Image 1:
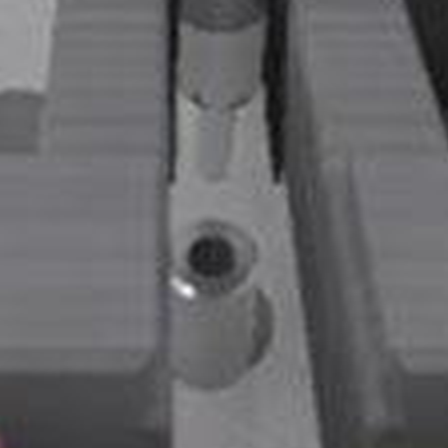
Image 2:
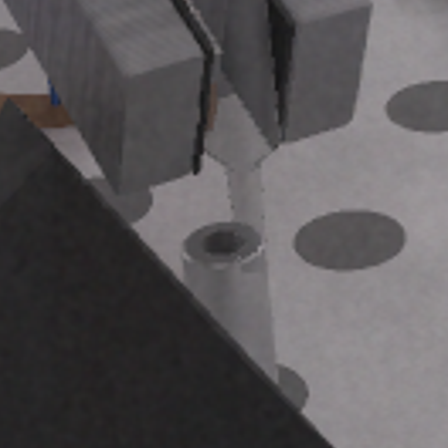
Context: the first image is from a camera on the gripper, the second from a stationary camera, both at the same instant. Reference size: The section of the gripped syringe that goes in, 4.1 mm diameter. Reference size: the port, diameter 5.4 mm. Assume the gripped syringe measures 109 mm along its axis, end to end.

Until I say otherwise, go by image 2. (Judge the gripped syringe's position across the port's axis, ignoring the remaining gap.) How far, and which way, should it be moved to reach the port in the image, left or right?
3 mm left

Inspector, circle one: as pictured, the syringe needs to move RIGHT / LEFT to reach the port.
Left

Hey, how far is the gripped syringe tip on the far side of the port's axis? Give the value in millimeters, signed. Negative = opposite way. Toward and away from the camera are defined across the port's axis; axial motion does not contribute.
-9

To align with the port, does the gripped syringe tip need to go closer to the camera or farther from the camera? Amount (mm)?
farther, 9 mm
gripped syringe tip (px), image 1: (213, 171)
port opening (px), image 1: (211, 256)
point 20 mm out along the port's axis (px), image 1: (217, 145)
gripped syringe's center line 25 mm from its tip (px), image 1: (221, 25)
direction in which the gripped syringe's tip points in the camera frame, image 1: [-0.01, 0.71, 0.70]
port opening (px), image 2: (222, 242)
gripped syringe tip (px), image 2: (253, 265)
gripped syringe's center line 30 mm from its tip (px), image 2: (230, 43)
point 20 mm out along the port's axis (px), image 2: (207, 99)
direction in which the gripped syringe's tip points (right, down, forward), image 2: [0.08, 0.87, 0.48]
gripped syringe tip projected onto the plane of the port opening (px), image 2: (255, 280)
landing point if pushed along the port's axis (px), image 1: (212, 182)

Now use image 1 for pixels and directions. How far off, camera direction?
10 mm too far from the camera.
